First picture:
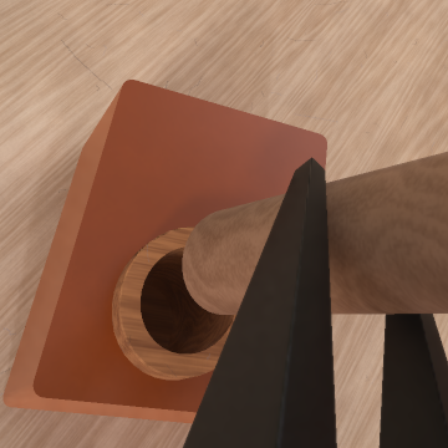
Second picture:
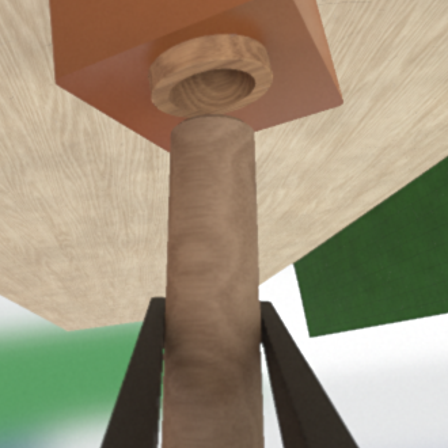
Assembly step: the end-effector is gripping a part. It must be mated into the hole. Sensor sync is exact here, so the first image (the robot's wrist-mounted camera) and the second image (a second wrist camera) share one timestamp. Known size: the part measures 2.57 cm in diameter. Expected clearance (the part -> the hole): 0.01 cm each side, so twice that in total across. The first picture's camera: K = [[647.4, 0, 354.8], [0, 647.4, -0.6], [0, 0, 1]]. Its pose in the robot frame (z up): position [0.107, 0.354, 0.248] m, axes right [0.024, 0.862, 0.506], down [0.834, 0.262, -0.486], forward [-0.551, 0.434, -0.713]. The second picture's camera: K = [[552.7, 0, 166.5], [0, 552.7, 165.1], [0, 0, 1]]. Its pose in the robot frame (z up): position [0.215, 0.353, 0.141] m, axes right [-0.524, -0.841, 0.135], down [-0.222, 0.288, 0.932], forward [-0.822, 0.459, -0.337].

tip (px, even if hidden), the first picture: (225, 260)
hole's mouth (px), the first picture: (190, 298)
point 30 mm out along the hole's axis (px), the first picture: (233, 277)
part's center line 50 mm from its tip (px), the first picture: (335, 245)
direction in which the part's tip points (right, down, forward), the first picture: [-0.61, 0.35, 0.71]
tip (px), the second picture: (212, 129)
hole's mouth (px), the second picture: (212, 91)
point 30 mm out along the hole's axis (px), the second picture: (229, 186)
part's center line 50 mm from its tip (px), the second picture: (212, 294)
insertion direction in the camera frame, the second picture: [-0.13, -0.93, 0.34]
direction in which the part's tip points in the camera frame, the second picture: [0.03, -0.93, 0.37]
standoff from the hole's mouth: 8.1 mm
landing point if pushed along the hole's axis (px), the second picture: (208, 106)
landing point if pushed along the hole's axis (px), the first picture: (214, 266)
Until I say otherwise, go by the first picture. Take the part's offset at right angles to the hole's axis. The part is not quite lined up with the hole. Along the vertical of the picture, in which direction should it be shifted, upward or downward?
Downward
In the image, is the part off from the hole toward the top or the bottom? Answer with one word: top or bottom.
top
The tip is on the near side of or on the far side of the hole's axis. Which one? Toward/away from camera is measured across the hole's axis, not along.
far side
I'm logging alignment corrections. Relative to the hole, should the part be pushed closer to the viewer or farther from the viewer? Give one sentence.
It should be pushed closer to the viewer.
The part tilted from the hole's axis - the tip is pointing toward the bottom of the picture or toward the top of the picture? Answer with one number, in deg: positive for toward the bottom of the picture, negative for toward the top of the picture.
-9
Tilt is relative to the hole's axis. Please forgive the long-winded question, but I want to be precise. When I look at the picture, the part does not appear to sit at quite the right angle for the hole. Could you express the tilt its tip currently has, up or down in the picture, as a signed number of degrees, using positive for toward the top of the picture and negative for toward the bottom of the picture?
+9°
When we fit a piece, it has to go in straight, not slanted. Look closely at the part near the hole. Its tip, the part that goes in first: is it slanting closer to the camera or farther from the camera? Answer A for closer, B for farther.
A
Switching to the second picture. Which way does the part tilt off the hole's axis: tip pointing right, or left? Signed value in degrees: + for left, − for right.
-9
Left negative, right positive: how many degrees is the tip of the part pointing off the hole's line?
9°
